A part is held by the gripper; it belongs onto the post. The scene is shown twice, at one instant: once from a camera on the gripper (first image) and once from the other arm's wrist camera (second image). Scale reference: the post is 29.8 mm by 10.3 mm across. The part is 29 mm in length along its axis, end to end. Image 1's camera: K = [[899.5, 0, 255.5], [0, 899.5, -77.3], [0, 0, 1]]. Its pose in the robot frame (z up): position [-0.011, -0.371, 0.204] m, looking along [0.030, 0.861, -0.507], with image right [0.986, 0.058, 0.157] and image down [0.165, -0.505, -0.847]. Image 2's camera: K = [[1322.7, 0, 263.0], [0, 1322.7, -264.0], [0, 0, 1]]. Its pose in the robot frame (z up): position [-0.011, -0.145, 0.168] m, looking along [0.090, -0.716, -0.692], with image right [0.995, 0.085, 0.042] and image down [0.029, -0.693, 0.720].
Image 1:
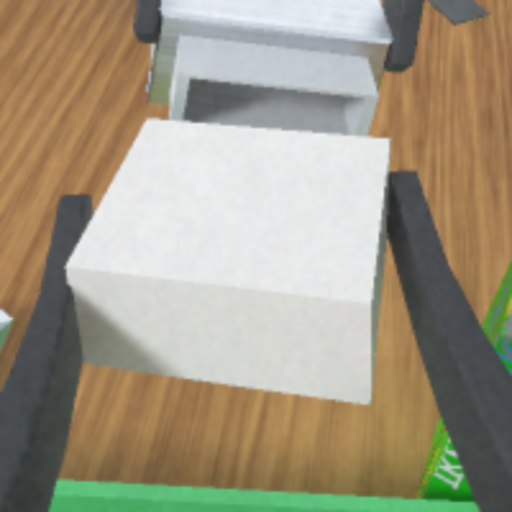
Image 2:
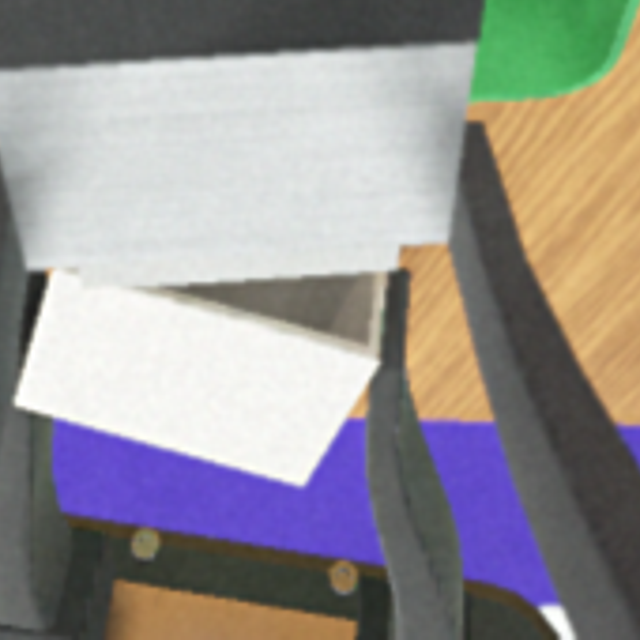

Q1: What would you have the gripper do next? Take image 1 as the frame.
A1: Tilt the part's tail end 14° right and 4° away from the camera, pivoting on its leading end. Turn it 13° clockwise, as seen from its tail end. Move the part 1.7 mm right and 2.6 mm toward the camera. Then push it straight on.
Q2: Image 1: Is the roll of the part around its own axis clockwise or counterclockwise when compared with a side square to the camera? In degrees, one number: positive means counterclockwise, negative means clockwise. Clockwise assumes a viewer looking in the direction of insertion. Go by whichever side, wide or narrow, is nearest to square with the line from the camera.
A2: 16
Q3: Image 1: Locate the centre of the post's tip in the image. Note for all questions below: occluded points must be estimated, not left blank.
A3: [273, 113]
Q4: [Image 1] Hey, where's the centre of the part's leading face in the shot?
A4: [267, 170]
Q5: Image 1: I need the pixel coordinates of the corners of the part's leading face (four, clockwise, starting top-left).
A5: [148, 117], [390, 137], [388, 224], [156, 200]
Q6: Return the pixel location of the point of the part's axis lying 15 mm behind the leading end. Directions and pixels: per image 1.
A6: [244, 244]
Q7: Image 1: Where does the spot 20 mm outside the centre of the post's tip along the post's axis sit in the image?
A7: [284, 209]
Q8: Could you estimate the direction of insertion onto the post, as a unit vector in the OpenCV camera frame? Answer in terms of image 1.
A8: [-0.05, -0.42, 0.91]
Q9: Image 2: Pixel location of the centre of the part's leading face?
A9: [229, 251]
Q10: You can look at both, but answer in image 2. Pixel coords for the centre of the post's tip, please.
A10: [237, 229]
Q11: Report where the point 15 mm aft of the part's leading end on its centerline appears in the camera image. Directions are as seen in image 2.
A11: [198, 322]
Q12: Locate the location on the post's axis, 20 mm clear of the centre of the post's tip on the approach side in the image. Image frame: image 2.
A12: [242, 328]
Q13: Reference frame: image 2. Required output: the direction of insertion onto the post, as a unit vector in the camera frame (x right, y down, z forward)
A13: [-0.01, -0.77, -0.64]
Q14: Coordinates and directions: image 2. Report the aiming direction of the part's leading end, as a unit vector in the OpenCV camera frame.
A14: [0.24, -0.76, -0.60]
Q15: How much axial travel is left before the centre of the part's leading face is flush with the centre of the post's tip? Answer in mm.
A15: 9.3 mm
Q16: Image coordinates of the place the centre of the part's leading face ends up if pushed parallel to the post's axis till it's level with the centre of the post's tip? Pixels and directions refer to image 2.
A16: [226, 202]
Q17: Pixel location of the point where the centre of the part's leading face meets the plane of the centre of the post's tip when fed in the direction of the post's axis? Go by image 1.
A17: [263, 128]
